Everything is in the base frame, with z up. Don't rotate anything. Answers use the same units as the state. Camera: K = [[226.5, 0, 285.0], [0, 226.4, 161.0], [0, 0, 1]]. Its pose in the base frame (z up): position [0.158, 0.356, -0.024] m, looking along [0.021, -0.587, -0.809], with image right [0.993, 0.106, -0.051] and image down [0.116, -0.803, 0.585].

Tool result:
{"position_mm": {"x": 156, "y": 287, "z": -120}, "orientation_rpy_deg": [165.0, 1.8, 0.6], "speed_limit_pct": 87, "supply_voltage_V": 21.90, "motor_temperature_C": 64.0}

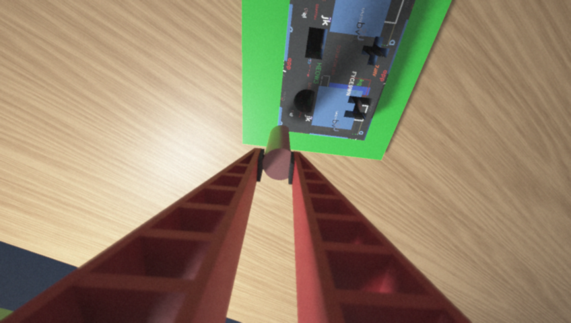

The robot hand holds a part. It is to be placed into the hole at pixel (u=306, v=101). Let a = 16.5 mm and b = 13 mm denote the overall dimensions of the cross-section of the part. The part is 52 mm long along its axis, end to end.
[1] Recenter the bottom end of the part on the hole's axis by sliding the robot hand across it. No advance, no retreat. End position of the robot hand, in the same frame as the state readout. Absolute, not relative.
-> {"x": 170, "y": 309, "z": -120}

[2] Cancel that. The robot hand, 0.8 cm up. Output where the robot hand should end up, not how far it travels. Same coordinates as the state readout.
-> {"x": 156, "y": 287, "z": -112}

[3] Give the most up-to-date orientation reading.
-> [165.0, 1.8, 0.6]
